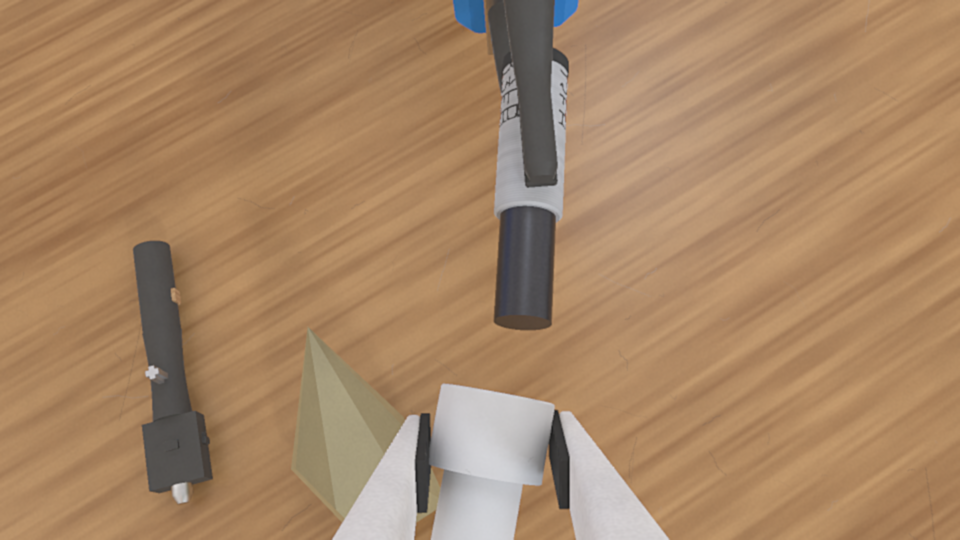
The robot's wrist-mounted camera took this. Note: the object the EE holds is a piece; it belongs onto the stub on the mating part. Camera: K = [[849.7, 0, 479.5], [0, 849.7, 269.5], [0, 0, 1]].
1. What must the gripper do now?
Tilt the piece's tail end 6.9 deg right and 8.7 deg toward the camera, pivoting on its leading end. Shift the piece 4 mm right and 5 mm toward the camera. Then push it straight on.
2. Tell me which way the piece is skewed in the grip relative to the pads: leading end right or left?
right
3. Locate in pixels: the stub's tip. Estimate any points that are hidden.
(522, 322)
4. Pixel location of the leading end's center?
(498, 394)
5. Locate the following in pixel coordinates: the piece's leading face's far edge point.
(499, 395)
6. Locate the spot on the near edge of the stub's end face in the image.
(523, 315)
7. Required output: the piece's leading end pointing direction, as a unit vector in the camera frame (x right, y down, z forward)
[0.18, -0.97, 0.16]
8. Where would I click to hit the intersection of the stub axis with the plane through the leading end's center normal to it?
(519, 391)
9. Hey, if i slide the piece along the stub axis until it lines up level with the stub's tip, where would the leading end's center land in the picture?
(502, 327)
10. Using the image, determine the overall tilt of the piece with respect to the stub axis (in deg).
11.1
